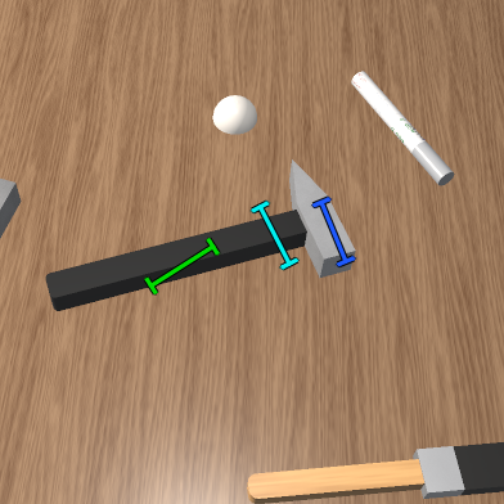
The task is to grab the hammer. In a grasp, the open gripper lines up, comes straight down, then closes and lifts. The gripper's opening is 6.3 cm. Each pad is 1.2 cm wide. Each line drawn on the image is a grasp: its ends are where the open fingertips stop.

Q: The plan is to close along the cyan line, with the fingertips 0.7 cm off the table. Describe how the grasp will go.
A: It's held firmly, and lifts cleanly.
